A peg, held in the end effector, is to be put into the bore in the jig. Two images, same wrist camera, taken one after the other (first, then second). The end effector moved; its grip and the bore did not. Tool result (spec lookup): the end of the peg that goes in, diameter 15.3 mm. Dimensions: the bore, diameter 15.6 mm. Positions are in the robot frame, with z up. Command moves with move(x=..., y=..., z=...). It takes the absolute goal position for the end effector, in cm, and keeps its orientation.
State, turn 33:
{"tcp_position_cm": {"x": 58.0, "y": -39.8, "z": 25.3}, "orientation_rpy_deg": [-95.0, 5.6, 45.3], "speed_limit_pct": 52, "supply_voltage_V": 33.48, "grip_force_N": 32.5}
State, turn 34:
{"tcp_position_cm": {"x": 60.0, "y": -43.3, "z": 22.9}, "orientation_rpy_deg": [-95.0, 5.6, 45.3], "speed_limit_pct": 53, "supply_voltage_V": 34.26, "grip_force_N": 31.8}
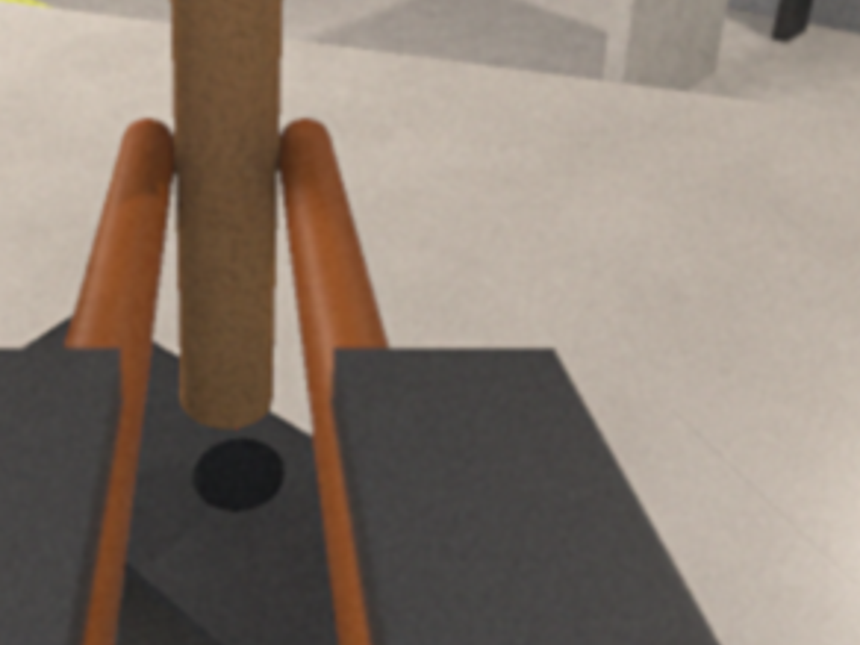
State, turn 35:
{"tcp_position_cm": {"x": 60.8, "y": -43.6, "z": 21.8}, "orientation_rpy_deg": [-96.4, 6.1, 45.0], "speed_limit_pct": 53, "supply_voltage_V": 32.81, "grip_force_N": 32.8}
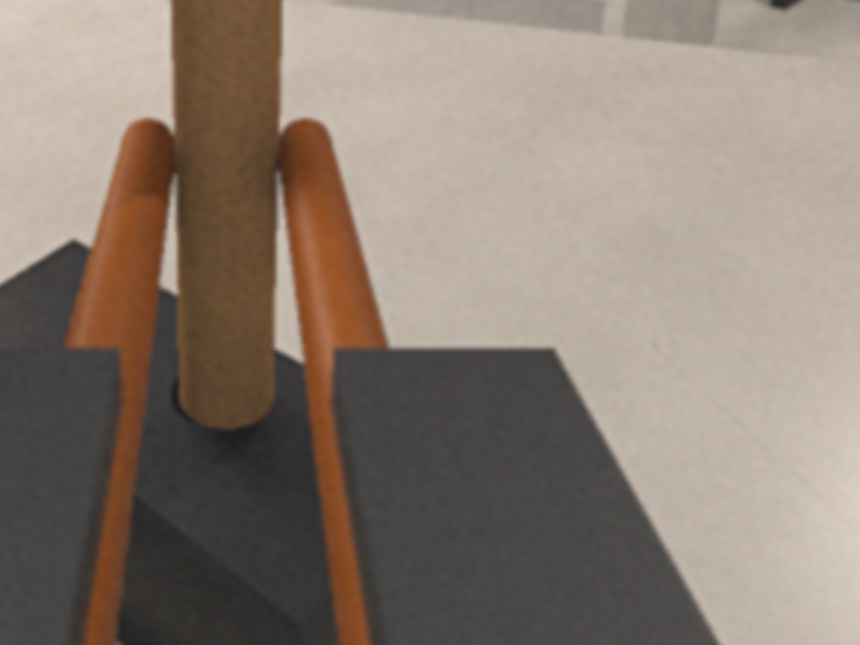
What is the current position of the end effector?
{"x": 60.8, "y": -43.6, "z": 21.8}
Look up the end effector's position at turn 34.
{"x": 60.0, "y": -43.3, "z": 22.9}
